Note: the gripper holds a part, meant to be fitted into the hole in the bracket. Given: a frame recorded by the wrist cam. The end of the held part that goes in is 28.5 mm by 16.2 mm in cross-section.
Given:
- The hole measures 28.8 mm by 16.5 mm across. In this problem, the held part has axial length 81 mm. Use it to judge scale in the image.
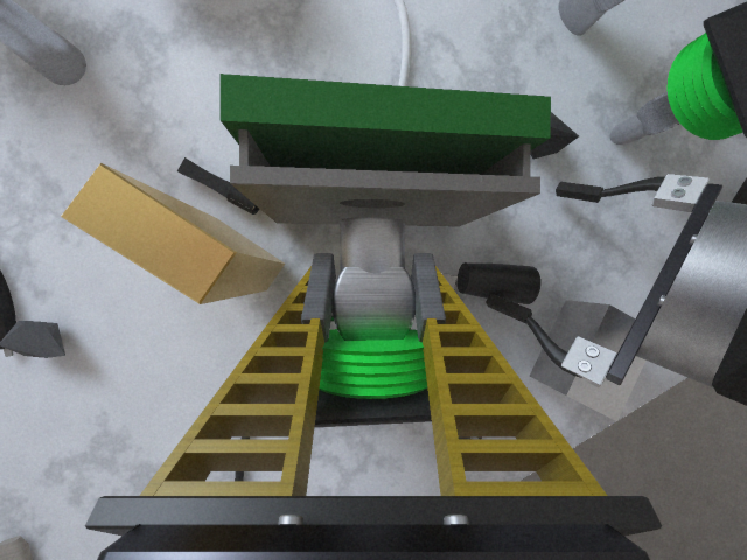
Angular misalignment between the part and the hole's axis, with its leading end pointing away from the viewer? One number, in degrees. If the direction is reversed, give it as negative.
0.1

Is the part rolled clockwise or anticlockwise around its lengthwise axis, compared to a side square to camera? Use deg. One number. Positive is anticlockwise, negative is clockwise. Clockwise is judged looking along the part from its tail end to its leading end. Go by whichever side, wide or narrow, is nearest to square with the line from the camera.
-6.3

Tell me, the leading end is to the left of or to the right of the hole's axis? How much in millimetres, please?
0.0 mm

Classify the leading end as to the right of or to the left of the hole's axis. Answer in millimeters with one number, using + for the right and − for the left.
0.0

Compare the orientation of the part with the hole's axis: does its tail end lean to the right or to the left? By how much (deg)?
0.0 deg

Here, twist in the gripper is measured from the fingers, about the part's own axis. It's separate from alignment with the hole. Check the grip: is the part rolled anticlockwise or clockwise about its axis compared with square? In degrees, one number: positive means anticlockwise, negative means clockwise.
-6.4

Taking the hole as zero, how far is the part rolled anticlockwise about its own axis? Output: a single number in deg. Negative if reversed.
0.0

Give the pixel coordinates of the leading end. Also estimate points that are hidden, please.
(372,220)

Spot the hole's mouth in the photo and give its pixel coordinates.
(372,203)

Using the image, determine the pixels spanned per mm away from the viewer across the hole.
0.5

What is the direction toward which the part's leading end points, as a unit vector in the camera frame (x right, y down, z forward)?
[0.00, -1.00, -0.01]

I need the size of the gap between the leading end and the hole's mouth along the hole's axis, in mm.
7.3

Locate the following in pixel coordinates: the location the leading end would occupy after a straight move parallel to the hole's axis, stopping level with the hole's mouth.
(372,204)

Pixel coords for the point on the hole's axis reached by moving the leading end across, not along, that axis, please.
(372,220)
